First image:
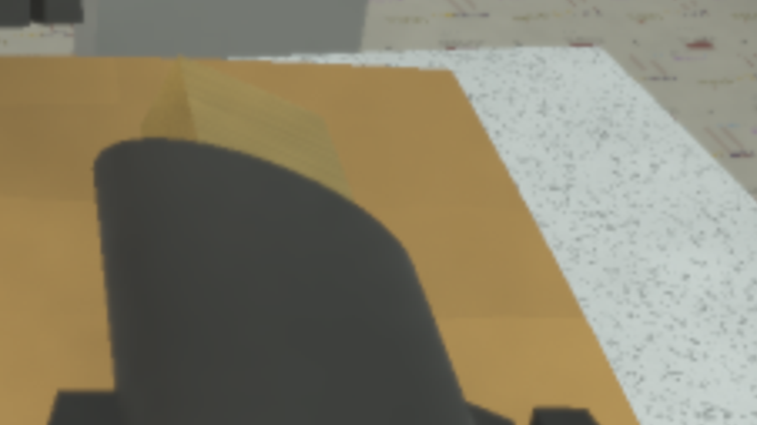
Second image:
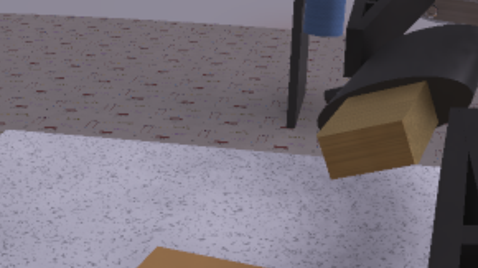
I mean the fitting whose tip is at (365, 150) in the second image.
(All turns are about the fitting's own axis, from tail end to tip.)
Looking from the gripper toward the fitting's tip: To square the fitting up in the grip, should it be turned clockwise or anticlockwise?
Anticlockwise

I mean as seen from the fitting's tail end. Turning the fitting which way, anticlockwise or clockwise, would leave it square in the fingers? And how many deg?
Anticlockwise, 21°

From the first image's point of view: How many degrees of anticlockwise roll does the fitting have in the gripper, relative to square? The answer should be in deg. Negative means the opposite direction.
-21
